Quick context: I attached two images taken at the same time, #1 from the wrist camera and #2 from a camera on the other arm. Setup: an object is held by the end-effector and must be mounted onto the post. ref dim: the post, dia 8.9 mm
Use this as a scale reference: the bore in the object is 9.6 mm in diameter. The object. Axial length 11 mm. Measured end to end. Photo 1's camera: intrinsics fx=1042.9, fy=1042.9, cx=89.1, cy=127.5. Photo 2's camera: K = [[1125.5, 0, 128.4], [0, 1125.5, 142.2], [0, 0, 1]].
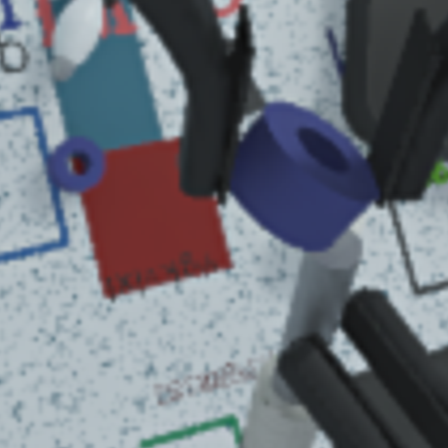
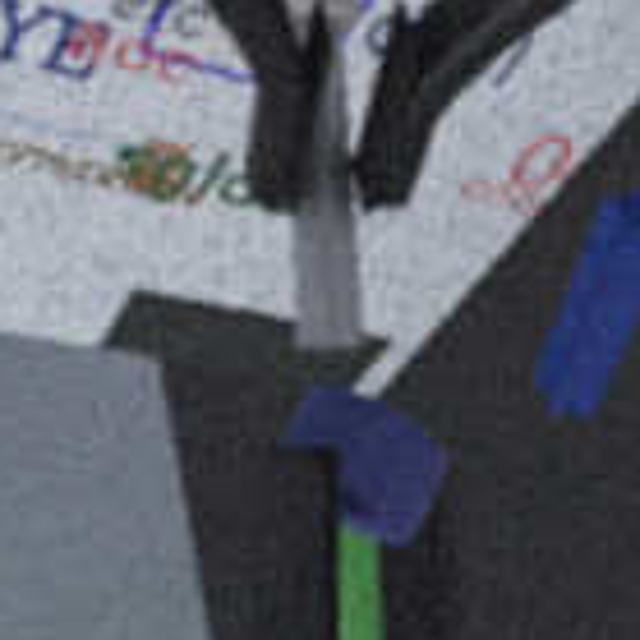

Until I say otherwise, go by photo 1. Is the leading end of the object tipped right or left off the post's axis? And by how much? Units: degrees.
Left, 25°
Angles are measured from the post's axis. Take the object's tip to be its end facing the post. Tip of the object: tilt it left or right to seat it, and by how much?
Right by 25°
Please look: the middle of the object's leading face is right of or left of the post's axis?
Left
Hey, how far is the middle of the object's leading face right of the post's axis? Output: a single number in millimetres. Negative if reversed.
-10.2
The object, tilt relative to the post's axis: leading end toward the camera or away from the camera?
Toward
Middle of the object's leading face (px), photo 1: (277, 201)
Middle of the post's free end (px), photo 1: (334, 245)
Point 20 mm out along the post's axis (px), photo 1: (358, 167)
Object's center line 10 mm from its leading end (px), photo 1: (317, 155)
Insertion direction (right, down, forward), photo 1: [0.01, 0.65, 0.76]
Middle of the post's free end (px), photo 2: (330, 344)
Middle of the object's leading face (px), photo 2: (376, 429)
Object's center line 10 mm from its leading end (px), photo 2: (344, 491)
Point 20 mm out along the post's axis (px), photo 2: (339, 499)
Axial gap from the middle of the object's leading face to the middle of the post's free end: 10.8 mm
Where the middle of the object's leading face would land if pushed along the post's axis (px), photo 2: (370, 351)
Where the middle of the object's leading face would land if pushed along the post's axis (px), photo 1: (268, 241)
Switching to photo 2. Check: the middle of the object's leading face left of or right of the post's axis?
Right
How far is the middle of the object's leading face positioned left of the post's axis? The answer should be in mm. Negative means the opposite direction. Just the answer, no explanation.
-5.4
